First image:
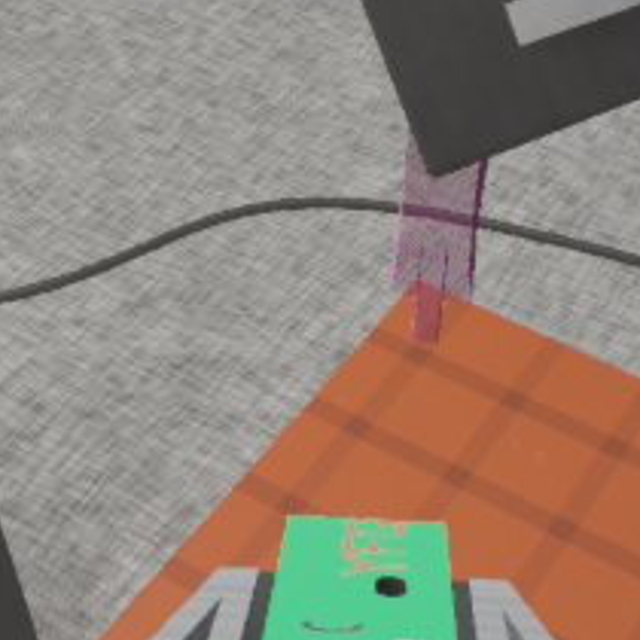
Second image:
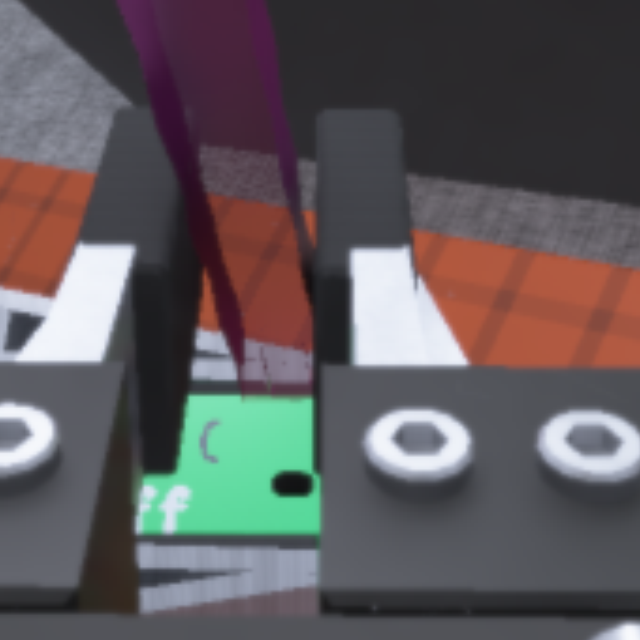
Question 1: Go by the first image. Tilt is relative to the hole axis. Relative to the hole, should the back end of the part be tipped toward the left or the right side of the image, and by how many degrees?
Toward the left side, 3 degrees

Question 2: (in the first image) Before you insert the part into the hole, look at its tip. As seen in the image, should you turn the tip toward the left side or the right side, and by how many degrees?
The right side, 3 degrees

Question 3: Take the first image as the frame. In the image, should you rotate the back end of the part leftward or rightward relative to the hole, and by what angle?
Leftward, 3°

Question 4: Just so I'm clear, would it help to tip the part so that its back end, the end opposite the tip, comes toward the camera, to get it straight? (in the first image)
No

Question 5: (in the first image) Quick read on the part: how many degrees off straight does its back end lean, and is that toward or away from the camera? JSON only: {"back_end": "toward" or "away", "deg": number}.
{"back_end": "toward", "deg": 6}

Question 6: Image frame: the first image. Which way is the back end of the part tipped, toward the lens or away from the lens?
Toward the lens

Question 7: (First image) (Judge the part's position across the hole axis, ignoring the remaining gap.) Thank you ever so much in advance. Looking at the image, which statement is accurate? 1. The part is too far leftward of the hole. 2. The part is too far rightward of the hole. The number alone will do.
2
